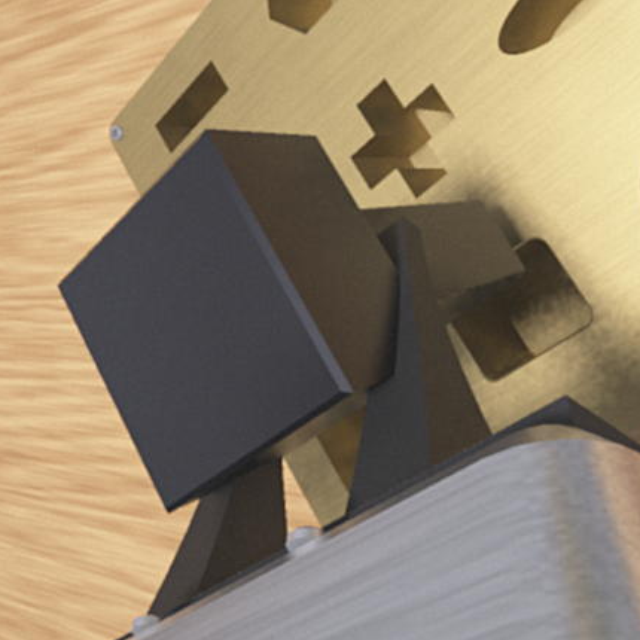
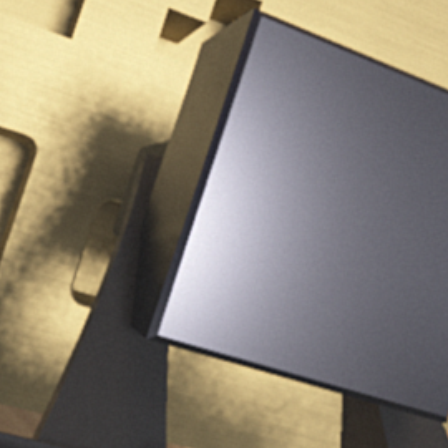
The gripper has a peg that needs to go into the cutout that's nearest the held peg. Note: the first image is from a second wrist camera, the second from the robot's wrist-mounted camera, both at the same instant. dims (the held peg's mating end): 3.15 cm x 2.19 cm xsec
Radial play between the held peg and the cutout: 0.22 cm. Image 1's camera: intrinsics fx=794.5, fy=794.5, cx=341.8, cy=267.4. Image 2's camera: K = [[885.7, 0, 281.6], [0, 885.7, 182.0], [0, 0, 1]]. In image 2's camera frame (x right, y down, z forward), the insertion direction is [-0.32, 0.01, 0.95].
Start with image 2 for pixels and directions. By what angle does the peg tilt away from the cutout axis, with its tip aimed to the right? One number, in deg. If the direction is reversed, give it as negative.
0
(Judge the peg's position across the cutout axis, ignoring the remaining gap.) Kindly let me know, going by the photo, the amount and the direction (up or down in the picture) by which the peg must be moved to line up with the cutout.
Down, 15.0 mm
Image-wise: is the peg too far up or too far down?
Too far up
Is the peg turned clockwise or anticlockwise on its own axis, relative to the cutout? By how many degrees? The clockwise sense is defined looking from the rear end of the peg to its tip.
1 degree clockwise
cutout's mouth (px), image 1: (512, 311)
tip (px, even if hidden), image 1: (456, 267)
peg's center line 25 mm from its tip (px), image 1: (409, 278)
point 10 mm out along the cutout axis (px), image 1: (498, 317)
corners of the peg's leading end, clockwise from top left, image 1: (396, 265), (480, 203), (522, 269), (434, 328)
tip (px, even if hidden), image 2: (188, 210)
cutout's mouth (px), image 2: (154, 268)
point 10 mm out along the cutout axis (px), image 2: (162, 272)
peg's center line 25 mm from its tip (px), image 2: (215, 212)
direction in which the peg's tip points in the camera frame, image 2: [-0.33, 0.01, 0.94]
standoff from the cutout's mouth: 0.0157 m
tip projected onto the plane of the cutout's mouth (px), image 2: (174, 208)
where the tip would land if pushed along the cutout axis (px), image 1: (481, 261)
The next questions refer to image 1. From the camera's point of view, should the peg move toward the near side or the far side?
Toward the near side.
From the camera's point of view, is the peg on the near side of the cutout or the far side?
The far side.
